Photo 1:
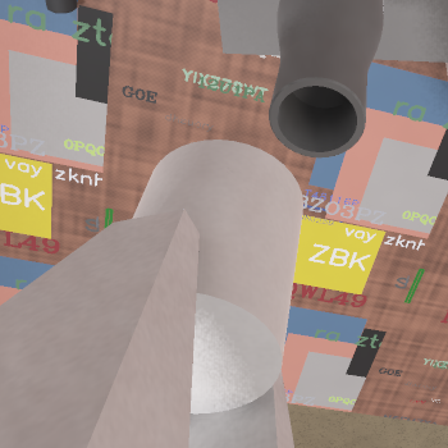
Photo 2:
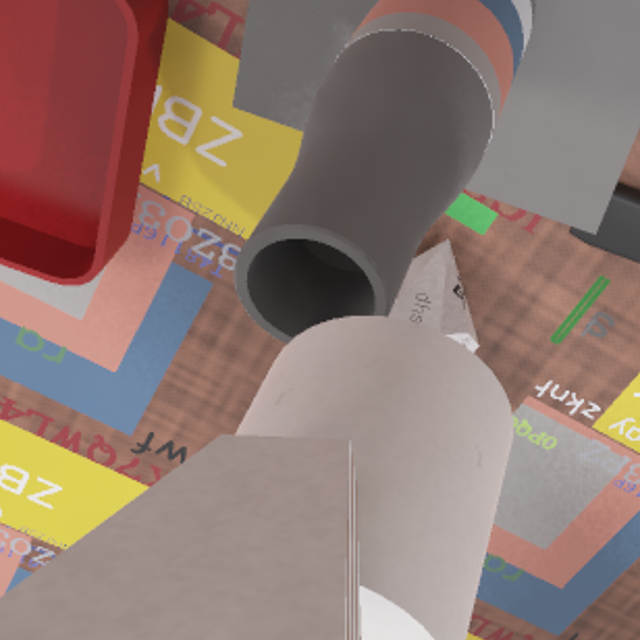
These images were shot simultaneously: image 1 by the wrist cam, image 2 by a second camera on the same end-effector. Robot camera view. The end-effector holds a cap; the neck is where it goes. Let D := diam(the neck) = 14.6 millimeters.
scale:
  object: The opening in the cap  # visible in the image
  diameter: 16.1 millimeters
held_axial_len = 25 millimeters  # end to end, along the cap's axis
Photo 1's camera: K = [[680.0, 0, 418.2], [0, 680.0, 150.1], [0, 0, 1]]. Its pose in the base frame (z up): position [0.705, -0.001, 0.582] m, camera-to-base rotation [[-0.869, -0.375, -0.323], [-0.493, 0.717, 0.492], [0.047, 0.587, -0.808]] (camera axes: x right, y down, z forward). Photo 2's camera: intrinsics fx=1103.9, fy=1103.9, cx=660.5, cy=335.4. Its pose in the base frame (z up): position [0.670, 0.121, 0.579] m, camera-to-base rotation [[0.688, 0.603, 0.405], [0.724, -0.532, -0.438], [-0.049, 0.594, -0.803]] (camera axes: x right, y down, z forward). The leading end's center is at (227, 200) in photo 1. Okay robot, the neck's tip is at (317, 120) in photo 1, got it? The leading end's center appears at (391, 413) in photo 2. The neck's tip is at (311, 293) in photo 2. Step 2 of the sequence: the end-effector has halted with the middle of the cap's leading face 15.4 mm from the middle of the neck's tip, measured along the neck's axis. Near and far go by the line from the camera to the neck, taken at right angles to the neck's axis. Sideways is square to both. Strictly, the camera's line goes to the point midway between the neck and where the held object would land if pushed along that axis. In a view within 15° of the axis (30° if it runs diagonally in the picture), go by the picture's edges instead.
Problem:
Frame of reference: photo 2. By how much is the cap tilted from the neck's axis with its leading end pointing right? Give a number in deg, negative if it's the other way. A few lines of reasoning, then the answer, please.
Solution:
Leading end at (391, 413)
10 mm back along its center line: (359, 499)
If it were straight, that would be at (359, 499)
The difference has a component of 0.0 px left
At about 13.55 px/mm, that's 0.0 / 13.55 = 0.0 mm
Its rear end leans asin(0.0 / 10) = 0° that way
So: 0
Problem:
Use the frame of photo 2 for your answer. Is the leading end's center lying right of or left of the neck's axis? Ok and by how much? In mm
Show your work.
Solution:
Leading end at (391, 413), neck at (311, 293)
Gap along the axis ≈ 15.4 mm
Pushed straight on, it lands at (432, 305)
Its miss has a component of 115.2 px right
Scale that way ≈ 11.03 px/mm
Offset = 115.2 / 11.03 = 10.4 mm
So: Right, 10.4 mm
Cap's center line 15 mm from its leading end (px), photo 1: (204, 283)
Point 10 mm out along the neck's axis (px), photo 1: (312, 159)
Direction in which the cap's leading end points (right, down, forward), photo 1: [-0.05, -0.59, 0.81]
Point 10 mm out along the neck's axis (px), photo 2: (276, 358)
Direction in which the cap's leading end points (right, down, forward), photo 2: [0.05, -0.59, 0.80]
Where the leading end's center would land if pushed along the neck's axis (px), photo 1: (245, 134)
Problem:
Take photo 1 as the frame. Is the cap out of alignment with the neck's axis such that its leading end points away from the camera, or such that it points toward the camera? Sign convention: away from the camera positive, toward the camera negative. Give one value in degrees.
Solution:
0
